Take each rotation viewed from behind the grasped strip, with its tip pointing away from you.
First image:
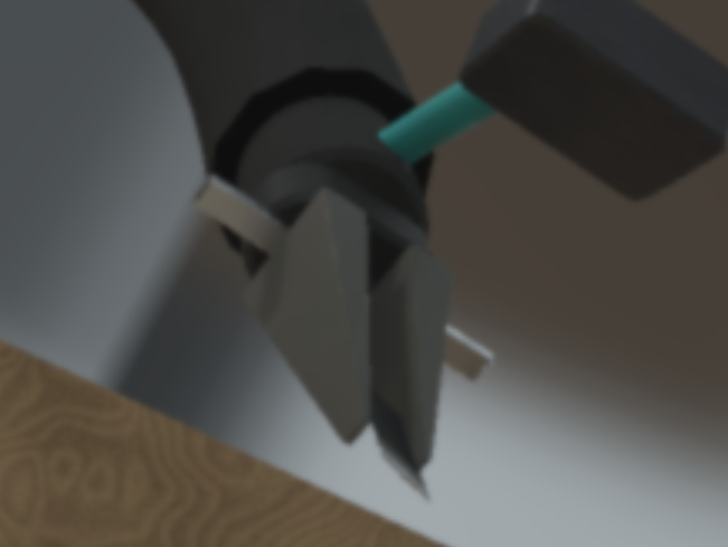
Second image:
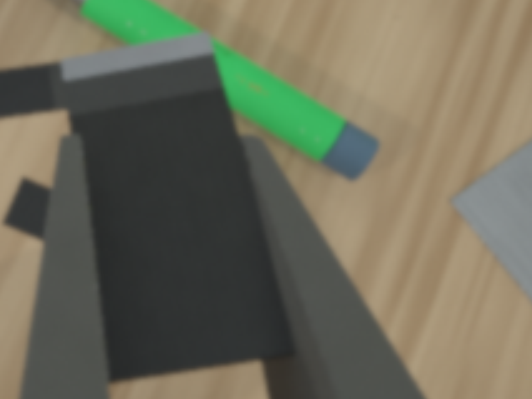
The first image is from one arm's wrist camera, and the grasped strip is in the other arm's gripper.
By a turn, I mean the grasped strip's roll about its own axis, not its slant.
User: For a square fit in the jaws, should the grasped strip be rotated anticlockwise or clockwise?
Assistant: Clockwise
